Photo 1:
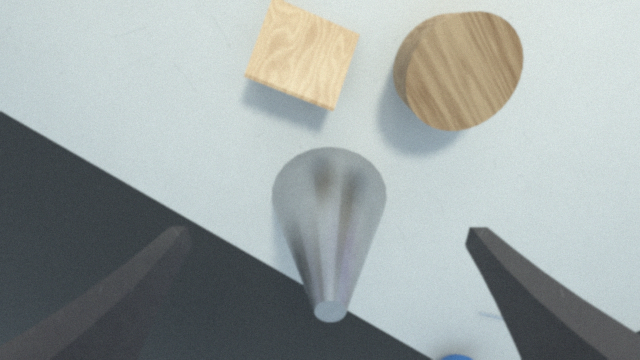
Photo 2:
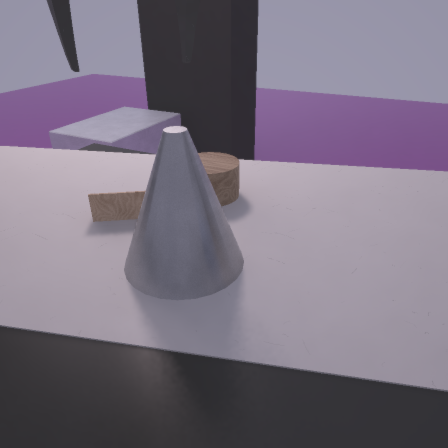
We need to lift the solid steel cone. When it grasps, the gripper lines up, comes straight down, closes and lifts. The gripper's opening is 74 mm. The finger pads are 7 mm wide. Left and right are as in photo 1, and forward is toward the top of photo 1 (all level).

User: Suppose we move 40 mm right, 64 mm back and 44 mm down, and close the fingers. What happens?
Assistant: A finger hits the solid steel cone on the way in.

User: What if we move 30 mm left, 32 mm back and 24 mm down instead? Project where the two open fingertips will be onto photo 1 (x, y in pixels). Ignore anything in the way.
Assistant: [156, 259] and [344, 259]

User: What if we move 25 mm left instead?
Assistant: [98, 233] and [372, 234]
